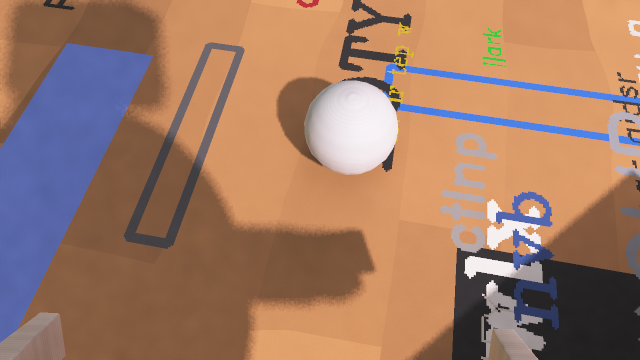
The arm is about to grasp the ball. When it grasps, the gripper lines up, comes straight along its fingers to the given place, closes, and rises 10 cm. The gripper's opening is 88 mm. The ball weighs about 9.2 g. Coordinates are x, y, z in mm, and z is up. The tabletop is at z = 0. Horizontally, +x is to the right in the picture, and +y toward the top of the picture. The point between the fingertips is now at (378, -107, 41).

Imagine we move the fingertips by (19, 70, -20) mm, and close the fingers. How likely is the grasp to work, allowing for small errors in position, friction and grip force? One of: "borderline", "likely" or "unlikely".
borderline
